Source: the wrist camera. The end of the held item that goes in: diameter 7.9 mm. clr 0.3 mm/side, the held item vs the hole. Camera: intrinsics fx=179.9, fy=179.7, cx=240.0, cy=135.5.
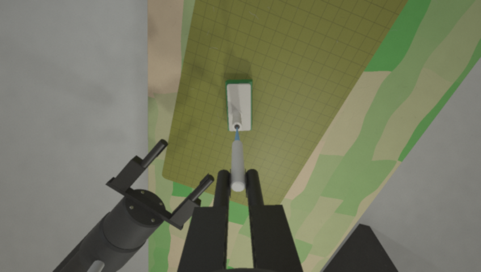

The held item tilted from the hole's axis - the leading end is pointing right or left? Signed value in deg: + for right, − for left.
0

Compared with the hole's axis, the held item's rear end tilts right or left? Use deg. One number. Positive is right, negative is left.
0

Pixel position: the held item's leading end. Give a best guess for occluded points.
(237, 127)

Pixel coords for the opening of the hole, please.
(237, 126)

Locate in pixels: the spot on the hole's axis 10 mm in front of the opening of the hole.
(237, 129)

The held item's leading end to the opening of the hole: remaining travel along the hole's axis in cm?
Unclear from this far: probably 0 to 2.4 cm. A closer look would settle it.

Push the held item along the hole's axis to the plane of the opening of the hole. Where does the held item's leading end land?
(237, 126)
